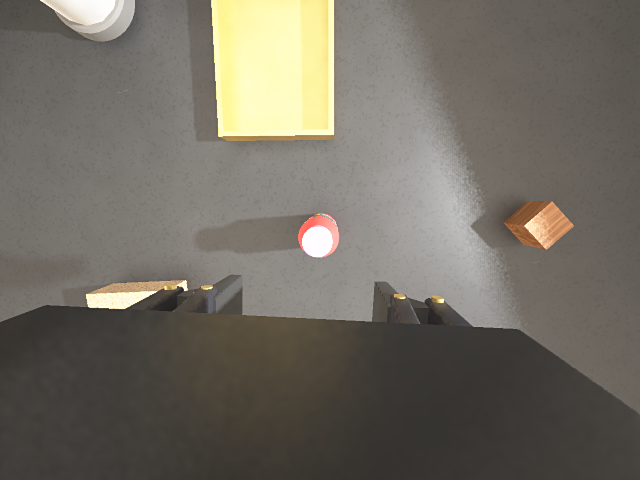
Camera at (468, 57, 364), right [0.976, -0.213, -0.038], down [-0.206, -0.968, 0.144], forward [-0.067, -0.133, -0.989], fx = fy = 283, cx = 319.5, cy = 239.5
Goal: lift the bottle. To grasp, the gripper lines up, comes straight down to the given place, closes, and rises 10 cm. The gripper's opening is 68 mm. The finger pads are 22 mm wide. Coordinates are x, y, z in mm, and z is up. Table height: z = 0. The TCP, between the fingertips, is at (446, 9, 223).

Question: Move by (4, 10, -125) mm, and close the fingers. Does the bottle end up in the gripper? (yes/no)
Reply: yes
